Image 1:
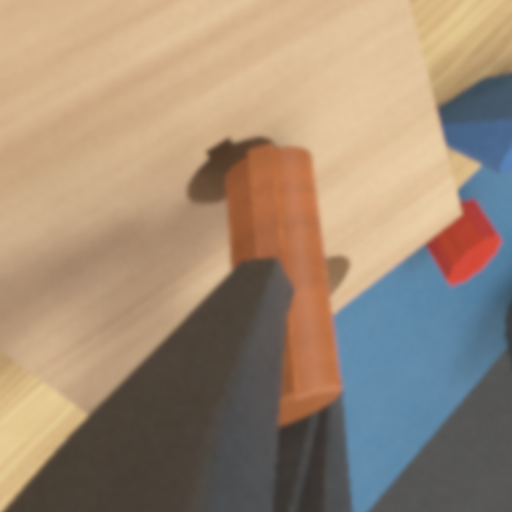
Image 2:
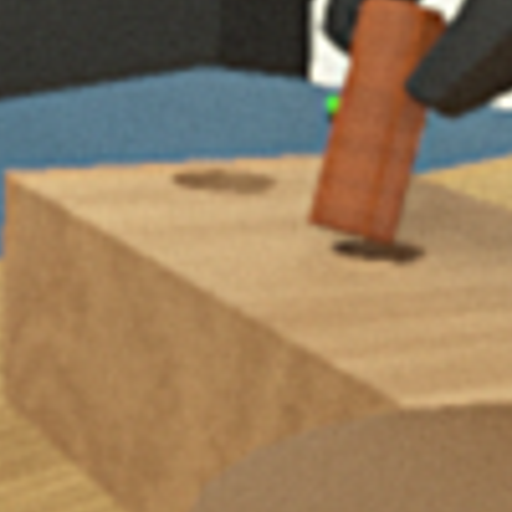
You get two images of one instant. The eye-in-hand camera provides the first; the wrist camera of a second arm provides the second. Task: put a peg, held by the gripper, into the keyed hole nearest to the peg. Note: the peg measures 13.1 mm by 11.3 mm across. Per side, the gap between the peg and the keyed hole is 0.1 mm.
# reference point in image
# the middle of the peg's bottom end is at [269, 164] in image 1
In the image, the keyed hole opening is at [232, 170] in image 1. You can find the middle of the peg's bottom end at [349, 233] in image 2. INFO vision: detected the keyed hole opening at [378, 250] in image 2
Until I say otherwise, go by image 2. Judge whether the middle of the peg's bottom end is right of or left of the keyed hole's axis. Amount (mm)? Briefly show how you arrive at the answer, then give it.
Leading end at [349, 233], keyed hole at [378, 250]
Gap along the axis ≈ 2.4 mm
Pushed straight in, it lands at [349, 252]
Its miss has a component of 29.6 px left
Scale that way ≈ 7.95 px/mm
Offset = 29.6 / 7.95 = 3.7 mm
Answer: left, 3.7 mm
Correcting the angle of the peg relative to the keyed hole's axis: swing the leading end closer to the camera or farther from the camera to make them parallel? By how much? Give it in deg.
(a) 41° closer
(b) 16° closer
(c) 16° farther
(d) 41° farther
c
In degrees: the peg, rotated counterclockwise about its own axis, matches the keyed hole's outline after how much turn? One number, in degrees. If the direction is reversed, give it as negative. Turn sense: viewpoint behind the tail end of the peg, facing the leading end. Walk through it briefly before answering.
Across its leading end, its midline runs from [314, 223] to [384, 244]
Matched to the keyed hole, that would run from [315, 223] to [383, 243]
So it's rolled about 2° clockwise
Answer: +2
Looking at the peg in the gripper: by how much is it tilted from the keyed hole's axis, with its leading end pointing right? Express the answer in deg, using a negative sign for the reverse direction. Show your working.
Leading end at [349, 233]
20 mm back along its center line: [388, 81]
If it were straight, that would be at [356, 76]
The difference has a component of 32.4 px right
At about 8.01 px/mm, that's 32.4 / 8.01 = 4.0 mm
Its tail end leans asin(4.0 / 20) = 12° that way, so its leading end points left
Answer: -12
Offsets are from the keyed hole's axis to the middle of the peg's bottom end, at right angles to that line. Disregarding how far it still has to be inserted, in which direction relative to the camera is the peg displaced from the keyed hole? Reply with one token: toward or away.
toward
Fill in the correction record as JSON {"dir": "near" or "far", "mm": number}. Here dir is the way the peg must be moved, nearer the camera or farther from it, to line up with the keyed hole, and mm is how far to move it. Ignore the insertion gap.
{"dir": "far", "mm": 2.0}
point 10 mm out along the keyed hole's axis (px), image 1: [260, 230]
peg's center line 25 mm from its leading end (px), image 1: [288, 368]
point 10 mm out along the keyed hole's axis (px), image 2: [382, 172]
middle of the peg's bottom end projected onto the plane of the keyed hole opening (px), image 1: [263, 151]
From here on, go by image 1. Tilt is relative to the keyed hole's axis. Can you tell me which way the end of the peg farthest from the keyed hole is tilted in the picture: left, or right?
Left
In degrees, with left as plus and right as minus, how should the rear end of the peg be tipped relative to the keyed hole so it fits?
-18°
